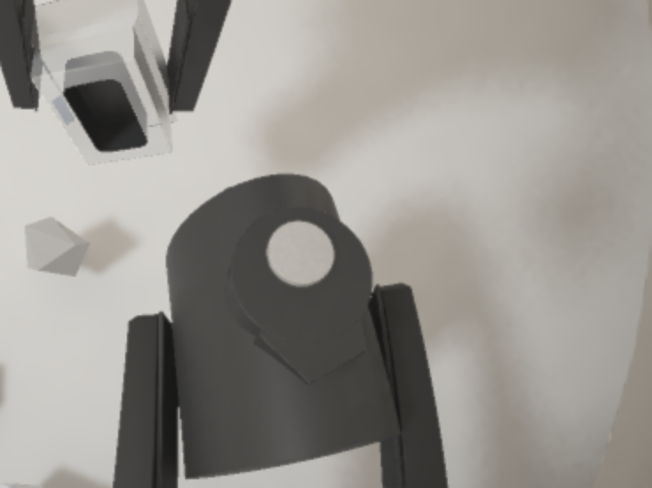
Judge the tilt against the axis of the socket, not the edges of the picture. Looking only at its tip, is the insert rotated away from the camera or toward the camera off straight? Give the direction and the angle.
Away from the camera, 1.9°
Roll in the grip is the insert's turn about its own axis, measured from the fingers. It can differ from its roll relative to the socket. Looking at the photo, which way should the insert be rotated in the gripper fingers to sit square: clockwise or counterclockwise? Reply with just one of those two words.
counterclockwise
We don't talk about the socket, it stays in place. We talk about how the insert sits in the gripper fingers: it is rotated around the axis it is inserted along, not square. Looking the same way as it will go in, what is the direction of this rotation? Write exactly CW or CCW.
CW
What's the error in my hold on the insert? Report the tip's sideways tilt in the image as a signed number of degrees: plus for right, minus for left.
-5.9°
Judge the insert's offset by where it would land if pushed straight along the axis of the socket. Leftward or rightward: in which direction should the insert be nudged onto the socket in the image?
Leftward
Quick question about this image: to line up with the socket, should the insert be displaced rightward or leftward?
It should be displaced leftward.
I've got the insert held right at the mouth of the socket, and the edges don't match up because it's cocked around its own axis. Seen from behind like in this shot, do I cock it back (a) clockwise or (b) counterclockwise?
b
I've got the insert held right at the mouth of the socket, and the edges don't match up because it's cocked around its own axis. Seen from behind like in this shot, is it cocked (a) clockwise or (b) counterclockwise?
a
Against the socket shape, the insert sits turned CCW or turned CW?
CW
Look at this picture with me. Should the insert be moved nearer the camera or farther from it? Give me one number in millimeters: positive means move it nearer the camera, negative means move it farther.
-5.5 mm
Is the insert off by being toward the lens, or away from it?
Toward the lens, 5.5 mm.
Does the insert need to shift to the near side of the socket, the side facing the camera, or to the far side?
far
